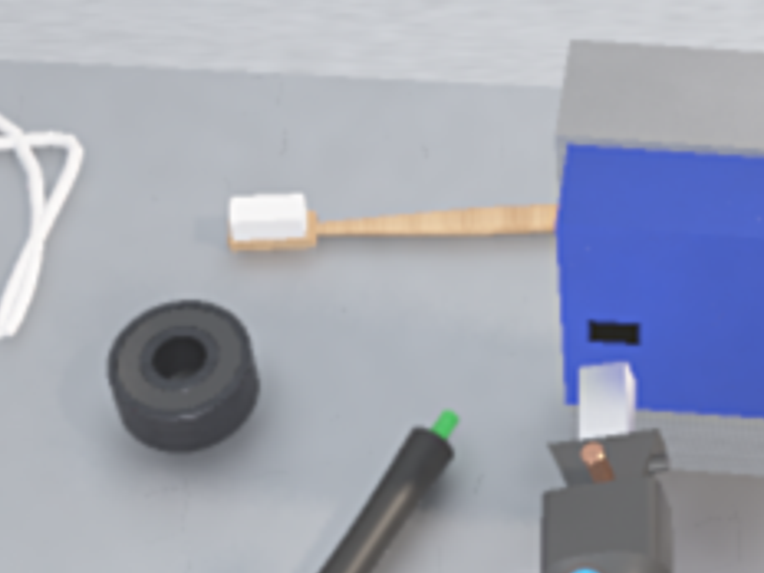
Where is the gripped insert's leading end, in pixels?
(606,373)

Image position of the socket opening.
(613,332)

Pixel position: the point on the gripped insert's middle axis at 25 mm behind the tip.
(607,466)

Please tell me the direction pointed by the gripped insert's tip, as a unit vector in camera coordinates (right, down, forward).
[-0.03, -0.75, 0.67]

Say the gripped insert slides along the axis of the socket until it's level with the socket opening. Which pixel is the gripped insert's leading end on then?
(614,312)

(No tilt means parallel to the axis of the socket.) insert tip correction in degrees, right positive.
6

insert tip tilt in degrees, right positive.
-6

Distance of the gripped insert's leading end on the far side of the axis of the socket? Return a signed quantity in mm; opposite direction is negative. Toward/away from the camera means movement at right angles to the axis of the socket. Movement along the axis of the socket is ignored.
-8.6

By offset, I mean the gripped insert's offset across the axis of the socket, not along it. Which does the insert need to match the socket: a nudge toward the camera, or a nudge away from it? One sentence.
It needs a nudge away from the camera.

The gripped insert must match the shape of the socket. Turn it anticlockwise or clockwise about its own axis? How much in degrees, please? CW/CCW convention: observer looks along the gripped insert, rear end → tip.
Unclear from this view: somewhere between 35° clockwise and 5° clockwise. I'd look again from closer, or from another side.

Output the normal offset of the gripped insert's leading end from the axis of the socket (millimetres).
8.6
